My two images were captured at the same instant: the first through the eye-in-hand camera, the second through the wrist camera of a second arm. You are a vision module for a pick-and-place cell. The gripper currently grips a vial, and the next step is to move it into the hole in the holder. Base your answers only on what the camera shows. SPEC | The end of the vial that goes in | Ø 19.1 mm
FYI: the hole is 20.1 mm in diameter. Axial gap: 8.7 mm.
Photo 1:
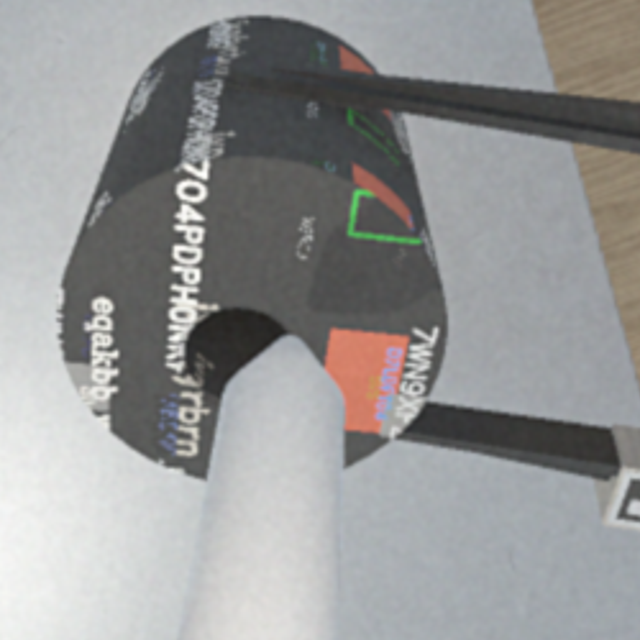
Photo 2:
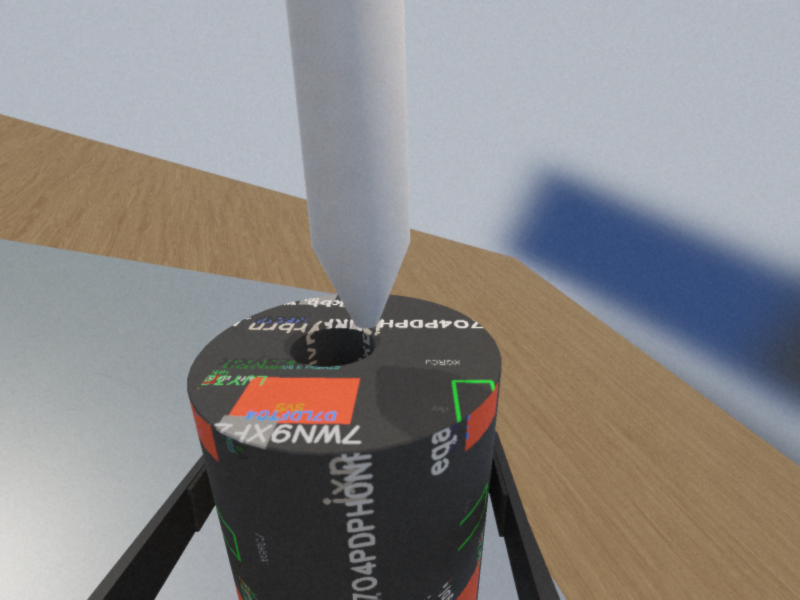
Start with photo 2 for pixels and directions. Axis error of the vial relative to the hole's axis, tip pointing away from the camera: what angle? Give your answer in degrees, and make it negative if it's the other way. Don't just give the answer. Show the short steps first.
If it were straight, the vial would be seen about 64° from end-on
It's seen about 68° from end-on
Its rear end leans 68 - 64 = 4° away from the camera, so its tip points towards the camera
=> -4
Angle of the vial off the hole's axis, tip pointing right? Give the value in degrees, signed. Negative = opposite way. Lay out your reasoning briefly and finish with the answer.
Tip at (366, 324)
50 mm back along its center line: (348, 49)
If it were straight, that would be at (355, 46)
The difference has a component of 5.8 px left
At about 6.09 px/mm, that's 5.8 / 6.09 = 1.0 mm
Its rear end leans asin(1.0 / 50) = 1° that way, so its tip points right
=> 1
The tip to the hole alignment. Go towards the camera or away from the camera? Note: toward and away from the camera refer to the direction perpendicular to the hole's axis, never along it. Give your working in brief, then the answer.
Photo 2: tip at (366, 324), hole at (332, 341)
Photo 1: tip at (290, 347), hole at (238, 359)
Let g be the gap along the axis, d the offset away from photo 2's camera, and s the offset to the right in photo 2
s ≈ 7.6 mm
In photo 2 it looks 3.1 mm out along the axis: 0.89 g + 0.46 d - 0.02 s = 3.1
In photo 1 it looks 8.4 mm across the axis (right is positive): -0.99 d - 0.15 s = 8.4
Solving: g = 8.6 mm, d = -9.6 mm
=> Away
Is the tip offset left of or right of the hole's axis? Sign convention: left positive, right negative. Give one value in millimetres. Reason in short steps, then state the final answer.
Tip at (366, 324), hole at (332, 341)
Gap along the axis ≈ 8.7 mm
Pushed straight in, it lands at (368, 360)
Its miss has a component of 34.0 px right
Scale that way ≈ 4.45 px/mm
Offset = 34.0 / 4.45 = 7.6 mm
=> -7.6
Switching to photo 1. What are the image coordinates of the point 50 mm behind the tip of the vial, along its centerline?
(266, 563)
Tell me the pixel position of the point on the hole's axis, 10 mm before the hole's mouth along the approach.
(236, 391)
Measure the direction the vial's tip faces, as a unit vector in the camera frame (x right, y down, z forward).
[-0.01, -0.58, 0.82]
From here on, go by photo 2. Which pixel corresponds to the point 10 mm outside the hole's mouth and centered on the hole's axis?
(329, 302)
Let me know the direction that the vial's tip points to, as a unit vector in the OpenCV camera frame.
[0.03, 0.94, 0.34]
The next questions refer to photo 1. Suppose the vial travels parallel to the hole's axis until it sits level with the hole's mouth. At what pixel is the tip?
(290, 320)
